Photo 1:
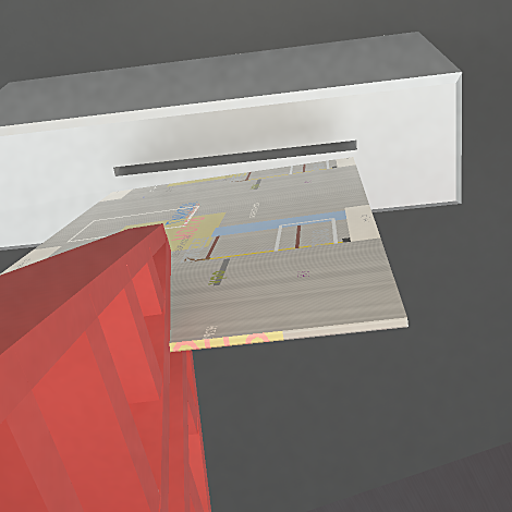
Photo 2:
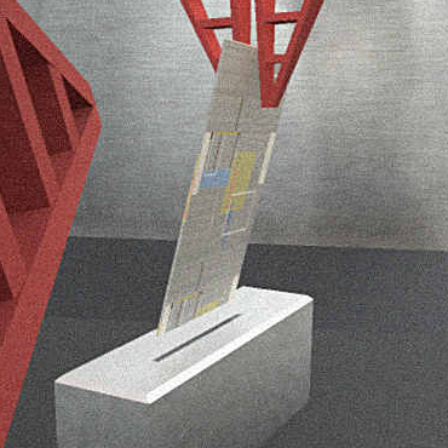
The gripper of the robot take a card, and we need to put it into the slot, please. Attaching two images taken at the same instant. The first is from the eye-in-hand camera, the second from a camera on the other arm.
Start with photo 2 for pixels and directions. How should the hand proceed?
Tilt the card's rear end 13° left and 4° away from the camera, pivoting on its tip. Turn it 3° clockwise, as seen from its rear end. Shift the card 1.1 mm right and 1.6 mm toward the camera. Then guide it straight in.
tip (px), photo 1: (229, 176)
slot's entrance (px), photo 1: (233, 158)
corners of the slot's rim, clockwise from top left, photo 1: (113, 167), (356, 140), (356, 149), (115, 176)
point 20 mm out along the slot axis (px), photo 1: (230, 196)
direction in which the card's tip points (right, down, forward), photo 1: [0.12, -0.20, 0.97]
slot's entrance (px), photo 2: (201, 335)
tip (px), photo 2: (198, 316)
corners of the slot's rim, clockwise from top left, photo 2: (151, 360), (237, 313), (243, 314), (158, 362)
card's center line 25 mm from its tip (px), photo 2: (216, 244)
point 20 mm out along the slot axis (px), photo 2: (201, 275)
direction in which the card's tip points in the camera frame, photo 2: [-0.24, 0.93, 0.28]
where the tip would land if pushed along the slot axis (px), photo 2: (198, 333)
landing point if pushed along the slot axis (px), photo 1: (230, 166)
